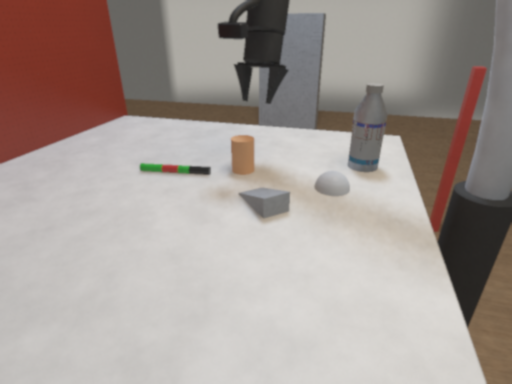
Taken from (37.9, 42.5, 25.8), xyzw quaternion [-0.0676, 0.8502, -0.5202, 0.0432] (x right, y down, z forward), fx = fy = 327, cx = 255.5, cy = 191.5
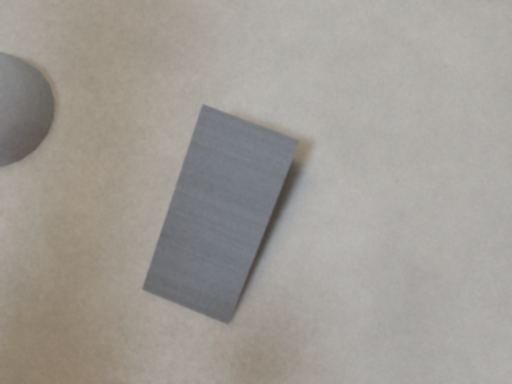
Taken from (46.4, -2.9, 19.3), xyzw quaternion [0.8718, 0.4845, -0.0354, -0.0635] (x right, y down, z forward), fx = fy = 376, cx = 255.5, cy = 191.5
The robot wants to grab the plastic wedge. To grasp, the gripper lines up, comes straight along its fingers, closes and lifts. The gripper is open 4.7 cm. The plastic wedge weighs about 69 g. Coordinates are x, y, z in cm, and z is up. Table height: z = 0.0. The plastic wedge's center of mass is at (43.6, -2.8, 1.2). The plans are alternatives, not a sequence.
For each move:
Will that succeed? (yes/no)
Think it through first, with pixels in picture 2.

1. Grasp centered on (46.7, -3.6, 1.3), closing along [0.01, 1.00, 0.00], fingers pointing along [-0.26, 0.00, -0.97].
Open fingertips: (202, 286) and (288, 233)
Their height above the table: 1.3 cm
Way in: clear.
The fingers overlap it by 0.4 cm from their tips.
They meet a corner or a slope.
That's too steep for friction to hold.
Answer: no

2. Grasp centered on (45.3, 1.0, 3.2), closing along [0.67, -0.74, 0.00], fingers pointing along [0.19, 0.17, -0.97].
Open fingertips: (304, 228) and (332, 126)
Their height above the table: 3.2 cm
Way in: clear.
Between the pads: nothing. They close 0.4 cm to the side of it.
Answer: no
